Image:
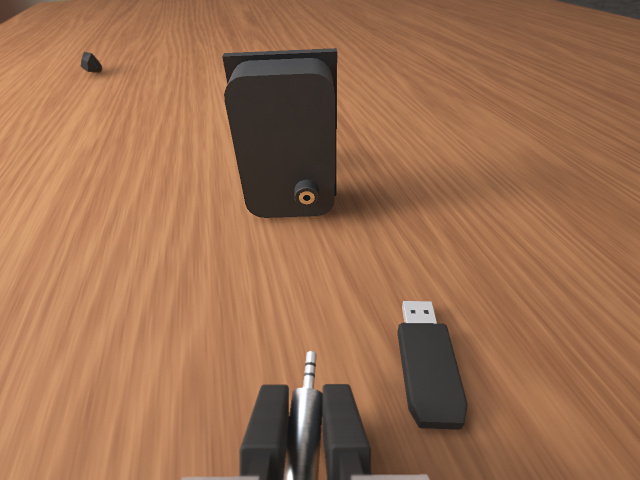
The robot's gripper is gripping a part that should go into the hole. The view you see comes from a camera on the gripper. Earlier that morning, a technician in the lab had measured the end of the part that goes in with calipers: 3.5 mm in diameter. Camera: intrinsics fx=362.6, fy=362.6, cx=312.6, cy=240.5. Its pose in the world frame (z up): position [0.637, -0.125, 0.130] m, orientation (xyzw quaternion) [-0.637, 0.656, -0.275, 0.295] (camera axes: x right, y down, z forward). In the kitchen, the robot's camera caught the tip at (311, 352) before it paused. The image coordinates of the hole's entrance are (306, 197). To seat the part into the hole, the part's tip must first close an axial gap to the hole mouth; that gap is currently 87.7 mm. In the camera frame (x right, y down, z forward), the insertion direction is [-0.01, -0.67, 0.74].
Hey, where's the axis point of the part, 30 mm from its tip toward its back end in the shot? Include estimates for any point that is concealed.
(302, 450)
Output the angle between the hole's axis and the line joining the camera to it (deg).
35.6°
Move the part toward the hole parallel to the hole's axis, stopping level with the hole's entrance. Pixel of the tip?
(309, 200)
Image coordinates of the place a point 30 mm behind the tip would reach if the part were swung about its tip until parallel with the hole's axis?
(312, 449)
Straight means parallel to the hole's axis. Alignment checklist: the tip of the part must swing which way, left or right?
left
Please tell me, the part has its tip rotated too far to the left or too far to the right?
Too far to the right.
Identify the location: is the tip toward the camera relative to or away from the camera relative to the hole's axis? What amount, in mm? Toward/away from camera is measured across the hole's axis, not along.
Away, 1.9 mm
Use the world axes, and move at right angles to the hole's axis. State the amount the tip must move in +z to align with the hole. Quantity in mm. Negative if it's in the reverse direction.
1.9
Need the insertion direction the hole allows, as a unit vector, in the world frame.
[1.00, 0.00, 0.00]
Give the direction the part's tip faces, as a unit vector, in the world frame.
[0.99, -0.10, 0.07]
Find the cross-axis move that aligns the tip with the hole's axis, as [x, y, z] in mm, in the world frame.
[0.0, 1.6, 1.9]
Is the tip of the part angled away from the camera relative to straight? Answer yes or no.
no
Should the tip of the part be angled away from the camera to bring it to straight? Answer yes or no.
yes
